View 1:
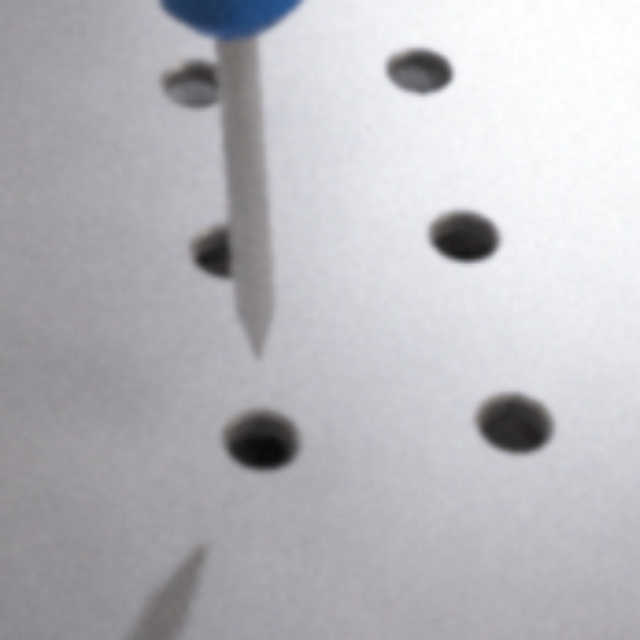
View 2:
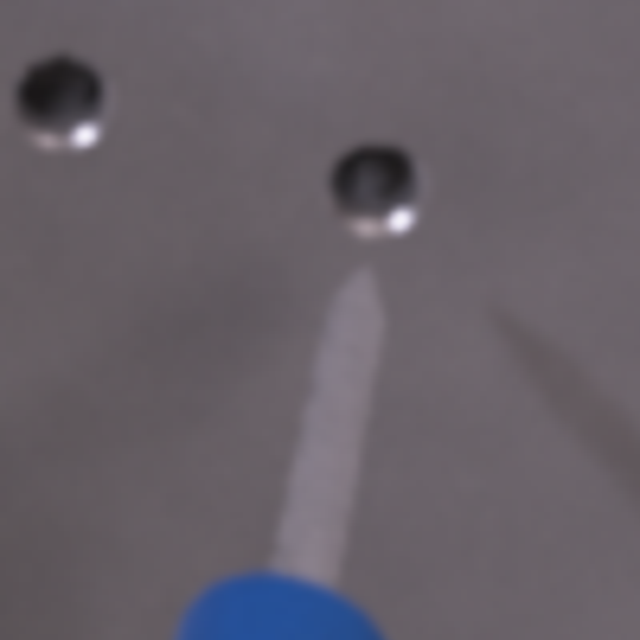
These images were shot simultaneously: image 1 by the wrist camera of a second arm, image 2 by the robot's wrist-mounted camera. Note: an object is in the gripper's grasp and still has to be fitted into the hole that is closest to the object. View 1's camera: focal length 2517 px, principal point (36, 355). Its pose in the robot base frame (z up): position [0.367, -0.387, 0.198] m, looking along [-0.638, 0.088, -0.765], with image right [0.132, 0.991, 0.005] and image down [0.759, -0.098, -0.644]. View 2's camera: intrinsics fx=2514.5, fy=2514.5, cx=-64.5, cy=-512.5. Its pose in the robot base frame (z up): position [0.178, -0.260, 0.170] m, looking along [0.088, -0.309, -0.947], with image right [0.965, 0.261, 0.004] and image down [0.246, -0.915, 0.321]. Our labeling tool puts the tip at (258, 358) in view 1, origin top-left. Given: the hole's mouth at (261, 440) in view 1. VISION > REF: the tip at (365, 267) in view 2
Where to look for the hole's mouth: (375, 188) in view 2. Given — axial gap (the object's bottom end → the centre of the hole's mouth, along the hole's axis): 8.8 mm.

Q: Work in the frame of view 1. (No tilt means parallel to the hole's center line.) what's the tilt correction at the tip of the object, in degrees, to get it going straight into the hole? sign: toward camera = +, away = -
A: -14°
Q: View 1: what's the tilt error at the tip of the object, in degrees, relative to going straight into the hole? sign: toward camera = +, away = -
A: +14°
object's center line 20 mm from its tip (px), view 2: (324, 473)
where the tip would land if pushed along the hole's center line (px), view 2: (344, 187)
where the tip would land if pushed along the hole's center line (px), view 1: (251, 422)
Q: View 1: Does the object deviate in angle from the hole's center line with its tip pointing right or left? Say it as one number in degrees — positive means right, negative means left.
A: 8
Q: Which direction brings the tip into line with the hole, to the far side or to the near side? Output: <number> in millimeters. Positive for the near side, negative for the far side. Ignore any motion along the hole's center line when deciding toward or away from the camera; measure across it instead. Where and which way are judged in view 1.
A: 1.9
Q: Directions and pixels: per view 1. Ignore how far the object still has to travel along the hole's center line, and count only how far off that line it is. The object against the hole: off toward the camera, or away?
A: away
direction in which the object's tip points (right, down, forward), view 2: [0.27, -0.31, 0.91]
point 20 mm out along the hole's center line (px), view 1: (279, 289)
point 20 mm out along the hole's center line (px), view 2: (431, 381)
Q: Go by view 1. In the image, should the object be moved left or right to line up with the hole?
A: Right
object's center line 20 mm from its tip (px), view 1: (244, 158)
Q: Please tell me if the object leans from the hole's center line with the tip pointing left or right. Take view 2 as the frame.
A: right
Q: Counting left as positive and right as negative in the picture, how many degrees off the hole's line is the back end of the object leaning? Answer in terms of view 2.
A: 16°
